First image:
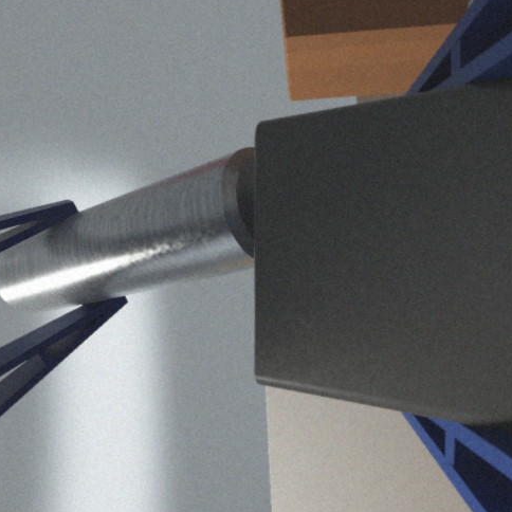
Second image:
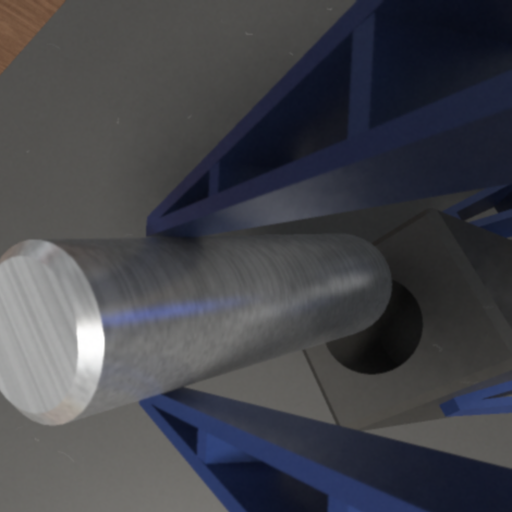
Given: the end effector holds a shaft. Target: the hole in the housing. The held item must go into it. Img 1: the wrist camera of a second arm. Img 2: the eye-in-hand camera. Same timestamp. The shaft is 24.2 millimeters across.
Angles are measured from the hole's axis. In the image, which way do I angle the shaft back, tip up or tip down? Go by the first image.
Tip down

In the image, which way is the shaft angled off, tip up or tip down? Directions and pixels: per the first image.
Tip up

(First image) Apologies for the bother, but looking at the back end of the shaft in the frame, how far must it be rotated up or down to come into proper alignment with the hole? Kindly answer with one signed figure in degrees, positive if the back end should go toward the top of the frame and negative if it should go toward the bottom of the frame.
+10.0°

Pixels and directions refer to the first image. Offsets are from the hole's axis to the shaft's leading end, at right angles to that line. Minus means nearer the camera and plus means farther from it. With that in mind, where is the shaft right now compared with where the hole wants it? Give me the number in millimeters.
-3 mm

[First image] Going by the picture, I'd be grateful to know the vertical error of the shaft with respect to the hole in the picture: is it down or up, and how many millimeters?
Up, 9 mm

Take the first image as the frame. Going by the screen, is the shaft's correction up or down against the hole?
The correction is down on the screen.
